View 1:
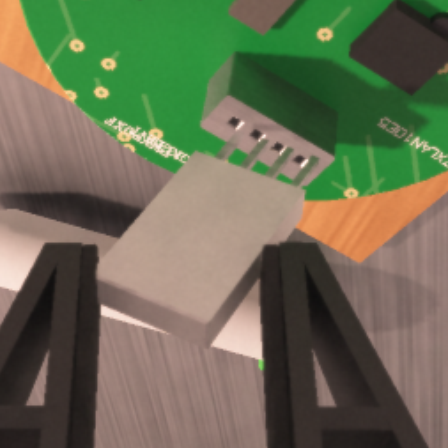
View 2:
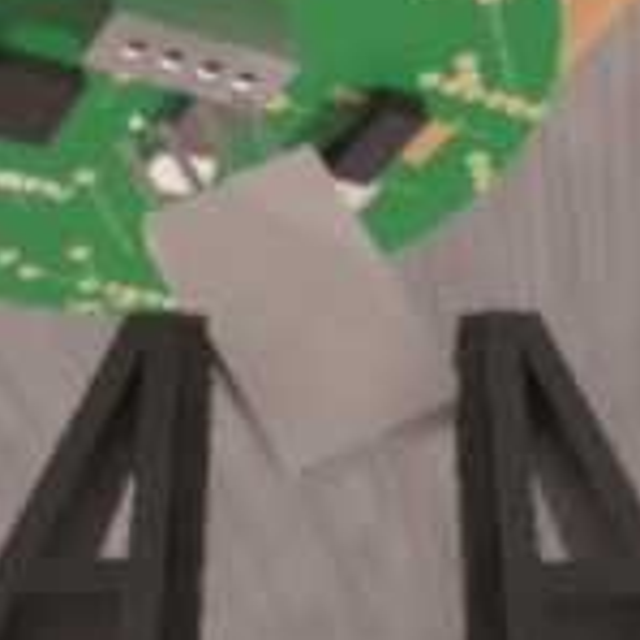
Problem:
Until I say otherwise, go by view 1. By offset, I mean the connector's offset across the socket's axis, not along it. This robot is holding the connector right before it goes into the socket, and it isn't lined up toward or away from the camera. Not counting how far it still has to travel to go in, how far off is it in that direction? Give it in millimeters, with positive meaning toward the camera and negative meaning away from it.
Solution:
+3 mm
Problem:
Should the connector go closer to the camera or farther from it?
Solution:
Farther
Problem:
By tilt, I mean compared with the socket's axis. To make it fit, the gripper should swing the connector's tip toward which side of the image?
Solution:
Left
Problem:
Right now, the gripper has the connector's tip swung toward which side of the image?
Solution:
Right
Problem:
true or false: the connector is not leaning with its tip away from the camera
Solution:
false
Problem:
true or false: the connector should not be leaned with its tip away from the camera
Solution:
true
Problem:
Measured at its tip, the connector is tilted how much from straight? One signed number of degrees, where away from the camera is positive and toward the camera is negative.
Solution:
+3°
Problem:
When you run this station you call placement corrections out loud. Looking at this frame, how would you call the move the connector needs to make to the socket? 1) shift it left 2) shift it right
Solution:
1
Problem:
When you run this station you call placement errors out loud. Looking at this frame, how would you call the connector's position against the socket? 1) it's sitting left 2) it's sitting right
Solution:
2
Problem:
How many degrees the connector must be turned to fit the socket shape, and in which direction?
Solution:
32° clockwise
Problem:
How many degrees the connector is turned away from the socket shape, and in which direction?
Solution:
32° counterclockwise
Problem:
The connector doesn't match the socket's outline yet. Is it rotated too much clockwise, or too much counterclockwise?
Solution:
It's rotated too much counterclockwise.
